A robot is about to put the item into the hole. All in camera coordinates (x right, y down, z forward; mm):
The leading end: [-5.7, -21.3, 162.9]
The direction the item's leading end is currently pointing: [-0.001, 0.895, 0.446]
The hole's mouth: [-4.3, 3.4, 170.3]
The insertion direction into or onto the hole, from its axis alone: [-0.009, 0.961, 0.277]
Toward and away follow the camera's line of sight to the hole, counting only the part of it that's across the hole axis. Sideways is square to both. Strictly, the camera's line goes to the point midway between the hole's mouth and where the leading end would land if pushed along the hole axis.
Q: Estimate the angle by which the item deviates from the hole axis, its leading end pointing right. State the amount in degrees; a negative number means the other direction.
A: 1
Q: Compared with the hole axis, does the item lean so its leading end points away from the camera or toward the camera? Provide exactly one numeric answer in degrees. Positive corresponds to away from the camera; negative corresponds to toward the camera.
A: 10
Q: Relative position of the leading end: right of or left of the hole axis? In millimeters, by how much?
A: Left, 2 mm
